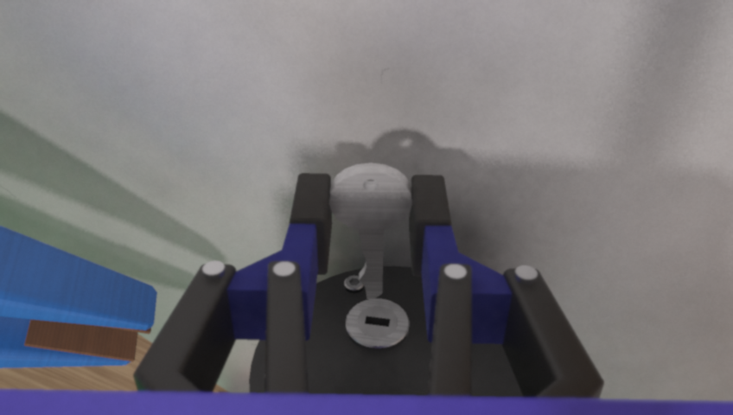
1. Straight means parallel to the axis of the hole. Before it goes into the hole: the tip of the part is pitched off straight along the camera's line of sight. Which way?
Away from the lens
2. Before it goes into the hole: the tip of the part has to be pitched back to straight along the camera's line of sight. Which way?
Toward the lens
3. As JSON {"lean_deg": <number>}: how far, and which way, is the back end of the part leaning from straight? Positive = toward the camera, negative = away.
{"lean_deg": 6}
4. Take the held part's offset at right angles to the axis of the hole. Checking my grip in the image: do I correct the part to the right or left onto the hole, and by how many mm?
Right, 2 mm
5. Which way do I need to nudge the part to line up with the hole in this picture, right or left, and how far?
Right, 2 mm
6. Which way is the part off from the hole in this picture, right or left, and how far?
Left, 2 mm
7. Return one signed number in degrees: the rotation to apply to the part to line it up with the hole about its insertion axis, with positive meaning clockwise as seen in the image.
8
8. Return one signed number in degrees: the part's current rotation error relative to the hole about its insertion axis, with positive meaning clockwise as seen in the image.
-8
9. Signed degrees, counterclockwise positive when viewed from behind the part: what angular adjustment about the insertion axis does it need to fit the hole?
-8
